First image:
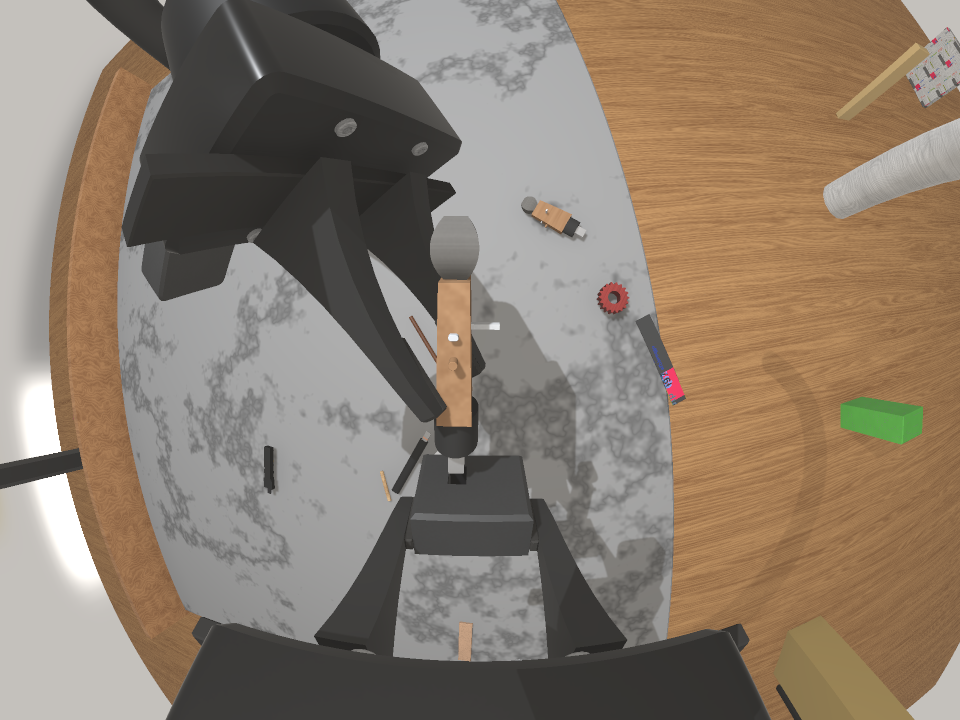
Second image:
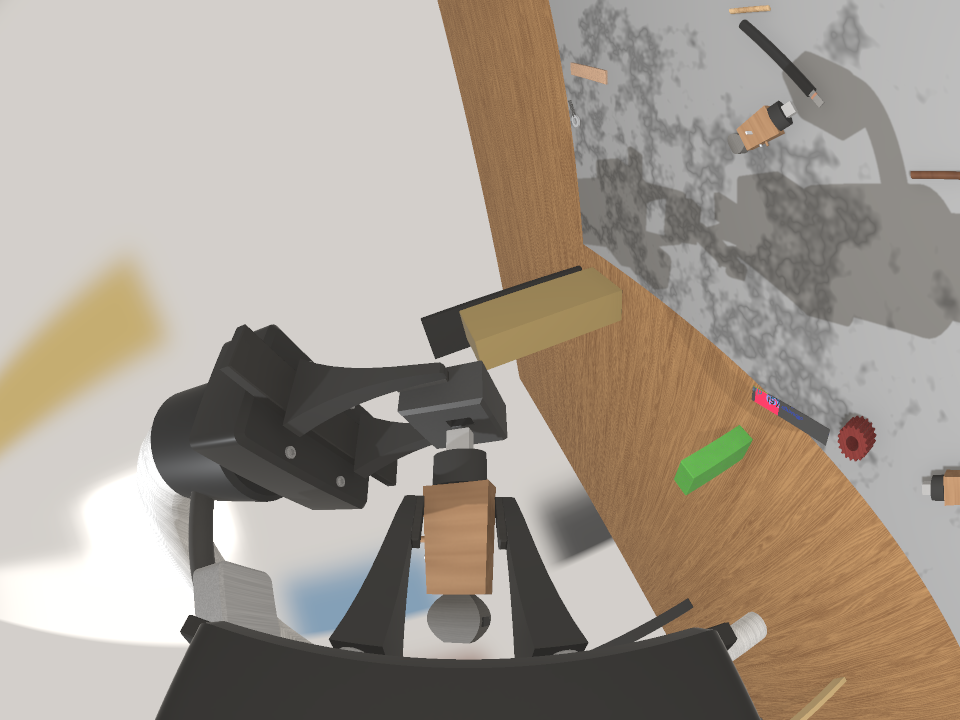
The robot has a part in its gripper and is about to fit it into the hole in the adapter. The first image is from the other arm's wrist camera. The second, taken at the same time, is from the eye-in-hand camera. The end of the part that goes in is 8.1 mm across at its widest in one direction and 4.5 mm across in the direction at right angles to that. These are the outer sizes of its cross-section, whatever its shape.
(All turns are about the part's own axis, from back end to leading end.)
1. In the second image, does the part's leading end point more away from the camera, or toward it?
away
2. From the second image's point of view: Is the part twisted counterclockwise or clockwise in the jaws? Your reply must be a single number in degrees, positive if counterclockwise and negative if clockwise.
21
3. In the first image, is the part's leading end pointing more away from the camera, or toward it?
away
